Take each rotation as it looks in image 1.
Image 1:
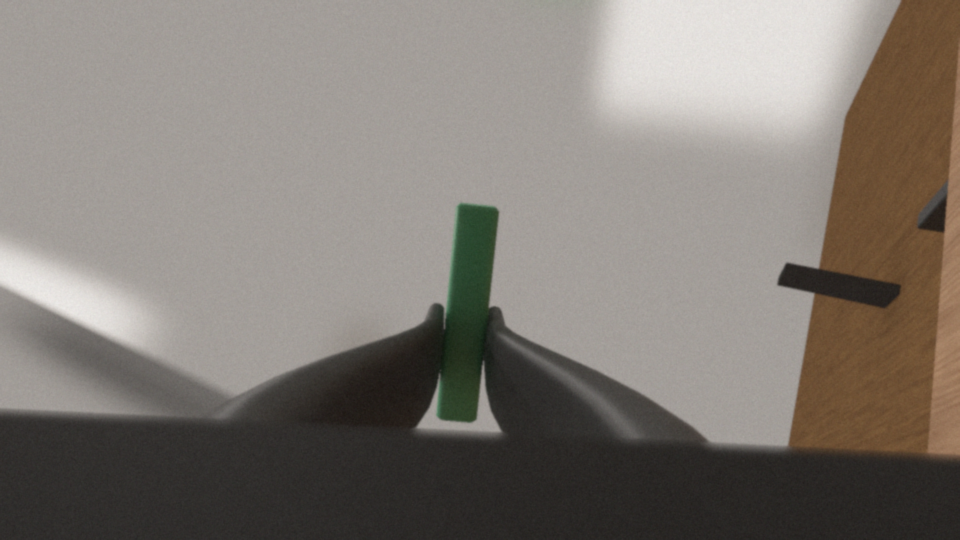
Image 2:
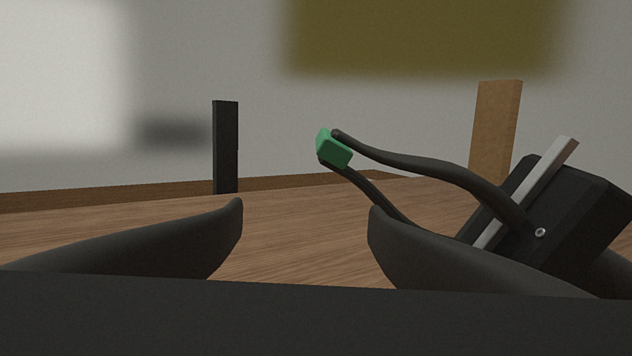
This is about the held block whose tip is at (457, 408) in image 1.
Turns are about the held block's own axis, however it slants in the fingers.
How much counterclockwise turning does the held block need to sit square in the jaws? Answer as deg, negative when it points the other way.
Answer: 0.0
